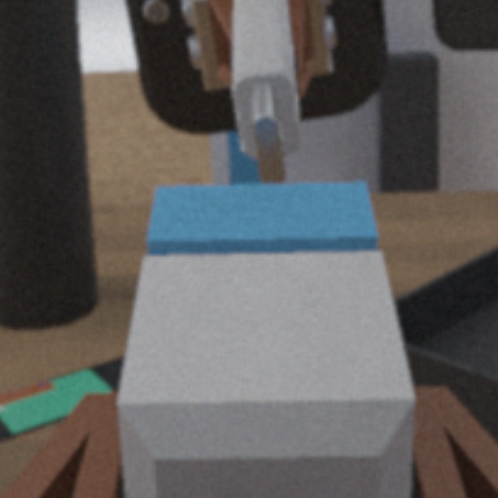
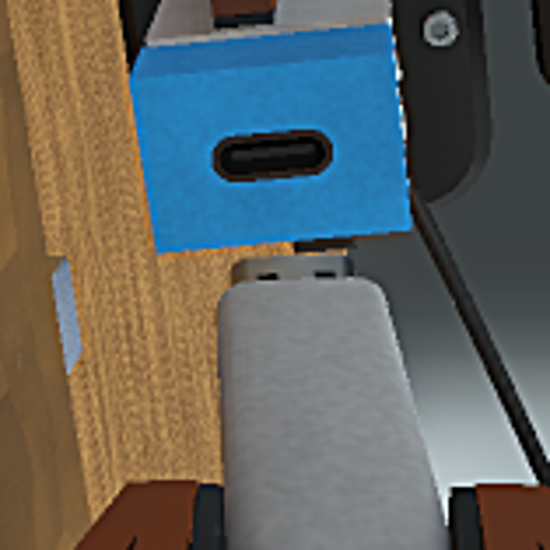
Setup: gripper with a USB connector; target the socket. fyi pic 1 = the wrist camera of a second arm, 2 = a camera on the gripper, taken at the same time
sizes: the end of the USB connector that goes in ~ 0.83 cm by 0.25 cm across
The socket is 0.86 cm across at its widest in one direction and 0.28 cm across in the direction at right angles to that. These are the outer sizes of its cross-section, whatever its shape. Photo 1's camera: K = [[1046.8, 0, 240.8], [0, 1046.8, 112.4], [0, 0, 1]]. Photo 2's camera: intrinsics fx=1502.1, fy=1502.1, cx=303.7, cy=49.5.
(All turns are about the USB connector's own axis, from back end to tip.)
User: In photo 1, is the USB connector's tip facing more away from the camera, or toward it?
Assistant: toward

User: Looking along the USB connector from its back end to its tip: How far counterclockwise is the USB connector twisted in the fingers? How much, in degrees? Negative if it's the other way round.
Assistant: 0.0
